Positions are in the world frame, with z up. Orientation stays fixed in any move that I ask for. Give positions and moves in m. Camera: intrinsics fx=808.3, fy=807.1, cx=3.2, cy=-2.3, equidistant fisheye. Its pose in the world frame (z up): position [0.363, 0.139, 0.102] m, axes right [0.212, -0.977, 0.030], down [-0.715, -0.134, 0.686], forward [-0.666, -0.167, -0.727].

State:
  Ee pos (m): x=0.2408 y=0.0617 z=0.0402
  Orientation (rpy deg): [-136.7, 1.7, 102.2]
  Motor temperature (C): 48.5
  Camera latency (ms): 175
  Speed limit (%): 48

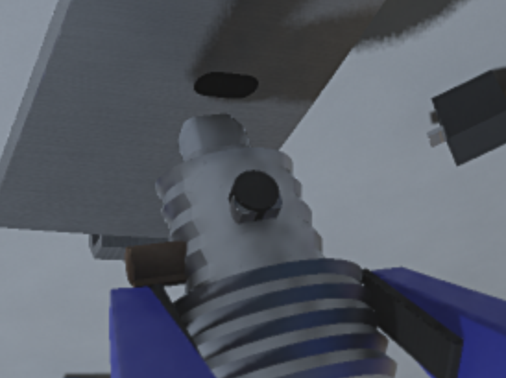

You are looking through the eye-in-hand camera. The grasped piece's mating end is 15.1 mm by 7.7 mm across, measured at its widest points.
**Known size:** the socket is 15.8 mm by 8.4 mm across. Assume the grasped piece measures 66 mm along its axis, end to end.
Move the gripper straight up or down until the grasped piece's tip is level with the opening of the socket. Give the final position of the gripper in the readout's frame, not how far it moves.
x=0.2408 y=0.0617 z=0.0295
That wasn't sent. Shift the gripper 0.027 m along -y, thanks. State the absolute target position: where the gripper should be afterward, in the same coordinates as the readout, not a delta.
x=0.2408 y=0.0347 z=0.0402
